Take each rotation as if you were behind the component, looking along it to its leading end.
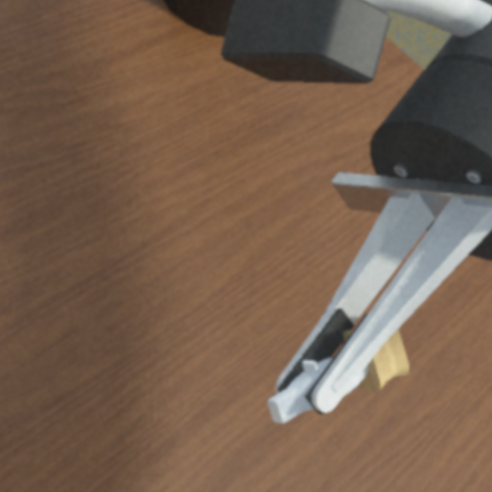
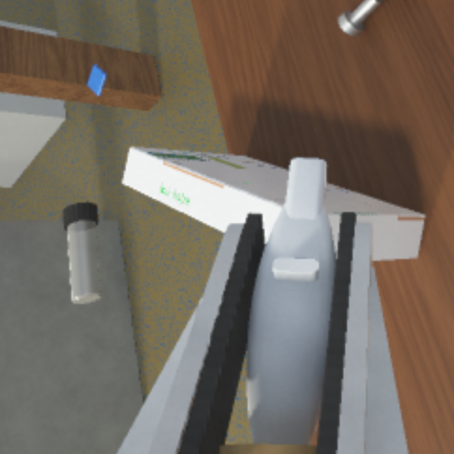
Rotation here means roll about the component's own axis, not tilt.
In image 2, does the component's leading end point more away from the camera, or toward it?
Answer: Away
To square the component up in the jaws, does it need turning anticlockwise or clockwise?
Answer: Anticlockwise
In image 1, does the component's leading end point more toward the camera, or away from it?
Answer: Toward
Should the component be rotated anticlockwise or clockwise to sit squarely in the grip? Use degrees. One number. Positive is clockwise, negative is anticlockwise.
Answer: -6
